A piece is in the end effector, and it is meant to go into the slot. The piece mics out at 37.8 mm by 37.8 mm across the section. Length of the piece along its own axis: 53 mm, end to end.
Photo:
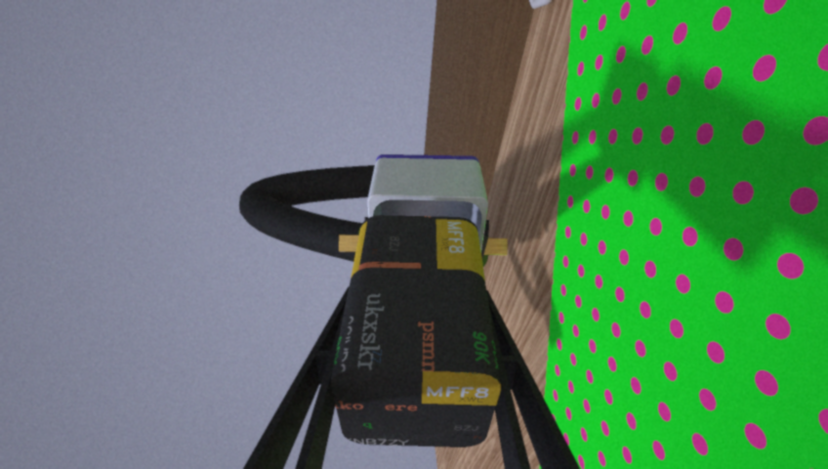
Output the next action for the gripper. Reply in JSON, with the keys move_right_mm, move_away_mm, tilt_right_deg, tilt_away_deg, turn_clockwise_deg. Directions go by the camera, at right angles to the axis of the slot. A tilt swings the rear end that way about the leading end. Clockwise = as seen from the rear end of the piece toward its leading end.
{"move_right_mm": 2.7, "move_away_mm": 3.7, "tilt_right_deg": 0, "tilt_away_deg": -3, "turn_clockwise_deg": 0}
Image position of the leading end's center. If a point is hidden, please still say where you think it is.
(418, 259)
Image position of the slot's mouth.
(426, 244)
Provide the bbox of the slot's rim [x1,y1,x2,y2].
[371, 199, 484, 282]
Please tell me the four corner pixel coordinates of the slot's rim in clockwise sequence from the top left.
(371, 199), (484, 201), (472, 282), (376, 280)
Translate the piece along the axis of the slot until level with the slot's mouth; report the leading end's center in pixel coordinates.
(418, 236)
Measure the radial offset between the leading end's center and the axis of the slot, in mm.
4.6 mm
